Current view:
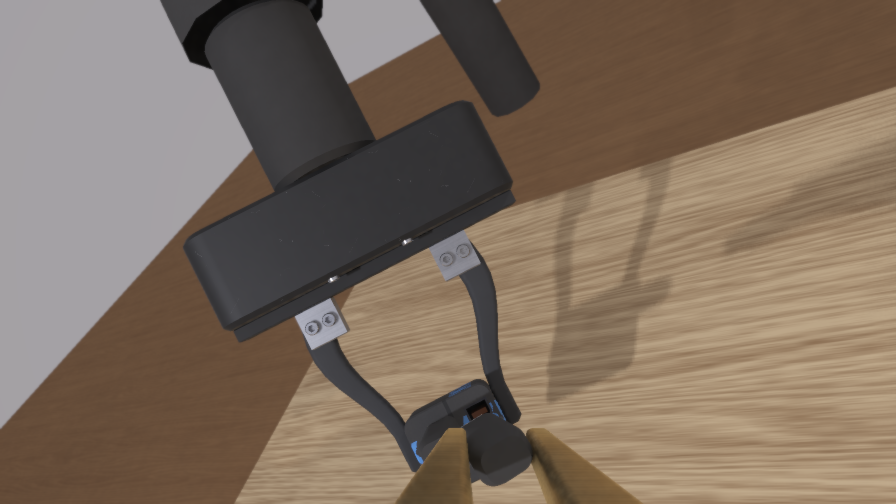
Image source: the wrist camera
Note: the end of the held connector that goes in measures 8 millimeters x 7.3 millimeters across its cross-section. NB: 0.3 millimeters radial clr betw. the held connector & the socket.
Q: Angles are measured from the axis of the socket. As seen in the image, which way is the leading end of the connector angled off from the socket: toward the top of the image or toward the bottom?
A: bottom
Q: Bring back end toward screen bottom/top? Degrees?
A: Toward screen bottom, 3°
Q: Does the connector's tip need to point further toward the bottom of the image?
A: No
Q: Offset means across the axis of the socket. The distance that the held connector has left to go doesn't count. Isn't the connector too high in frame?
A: Yes
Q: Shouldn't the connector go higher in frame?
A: No
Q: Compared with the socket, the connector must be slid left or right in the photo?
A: Right
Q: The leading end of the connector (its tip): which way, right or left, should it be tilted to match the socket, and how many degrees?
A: Right, 6°
